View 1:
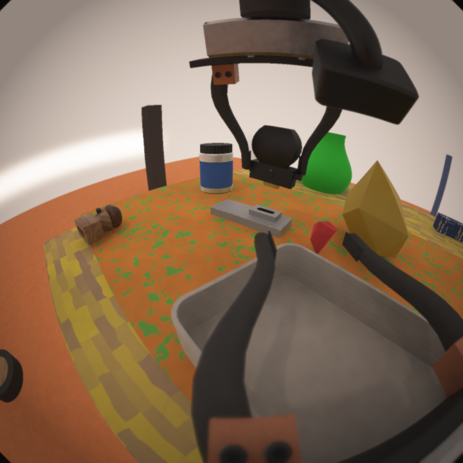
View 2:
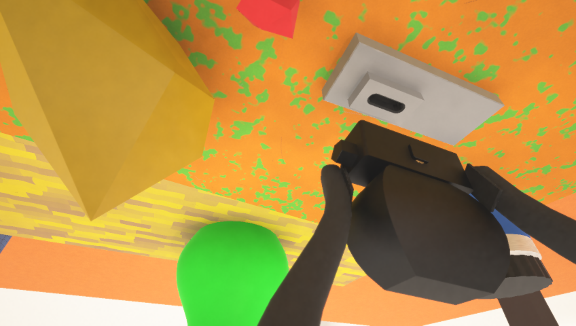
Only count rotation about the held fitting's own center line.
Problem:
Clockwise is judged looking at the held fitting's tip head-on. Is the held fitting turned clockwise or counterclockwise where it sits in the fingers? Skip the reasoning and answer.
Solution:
counterclockwise
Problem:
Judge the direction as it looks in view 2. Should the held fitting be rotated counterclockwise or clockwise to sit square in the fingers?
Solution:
counterclockwise
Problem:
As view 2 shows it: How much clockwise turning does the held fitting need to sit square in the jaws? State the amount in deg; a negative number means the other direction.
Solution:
-20
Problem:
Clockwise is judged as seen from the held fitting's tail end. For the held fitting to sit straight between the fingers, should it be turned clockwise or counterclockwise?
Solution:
counterclockwise
